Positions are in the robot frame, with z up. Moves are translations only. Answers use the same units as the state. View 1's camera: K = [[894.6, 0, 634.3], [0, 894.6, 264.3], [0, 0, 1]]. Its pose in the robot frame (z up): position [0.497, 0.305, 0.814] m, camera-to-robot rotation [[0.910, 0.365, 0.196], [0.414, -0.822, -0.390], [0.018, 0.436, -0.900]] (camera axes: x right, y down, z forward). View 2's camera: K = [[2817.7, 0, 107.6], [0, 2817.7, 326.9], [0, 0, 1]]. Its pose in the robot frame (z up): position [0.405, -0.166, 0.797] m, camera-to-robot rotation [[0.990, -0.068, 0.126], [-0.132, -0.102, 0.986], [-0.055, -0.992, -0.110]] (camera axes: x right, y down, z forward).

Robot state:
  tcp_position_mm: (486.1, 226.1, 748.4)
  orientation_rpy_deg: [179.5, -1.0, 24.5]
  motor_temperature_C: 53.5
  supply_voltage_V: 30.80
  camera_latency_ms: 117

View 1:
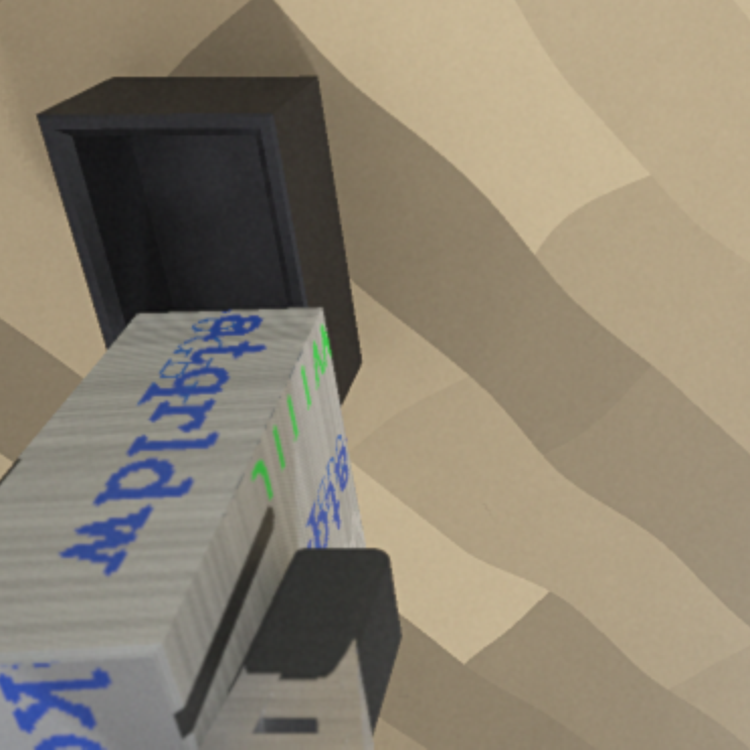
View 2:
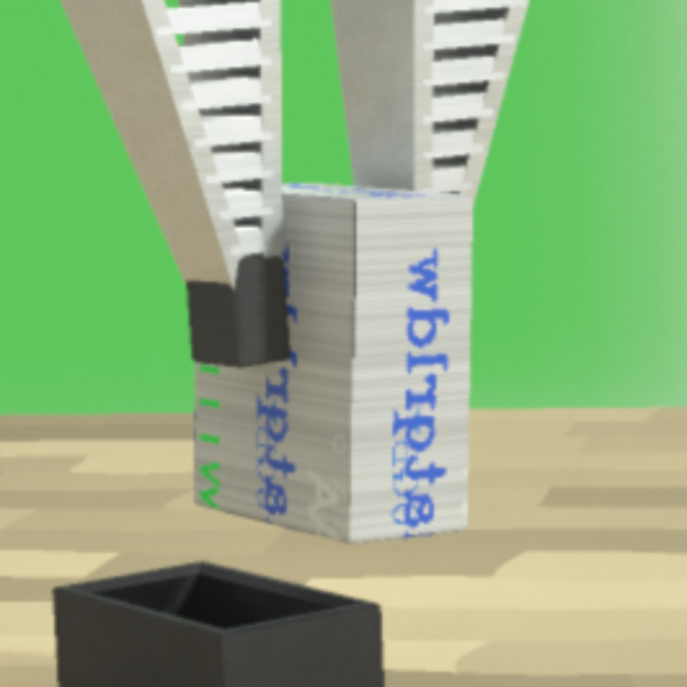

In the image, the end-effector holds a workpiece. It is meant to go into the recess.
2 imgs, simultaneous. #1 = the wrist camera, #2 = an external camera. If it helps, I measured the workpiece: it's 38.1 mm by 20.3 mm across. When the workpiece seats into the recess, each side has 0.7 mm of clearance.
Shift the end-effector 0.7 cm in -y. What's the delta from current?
(0.0, -7.0, 0.0)
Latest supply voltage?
30.80 V
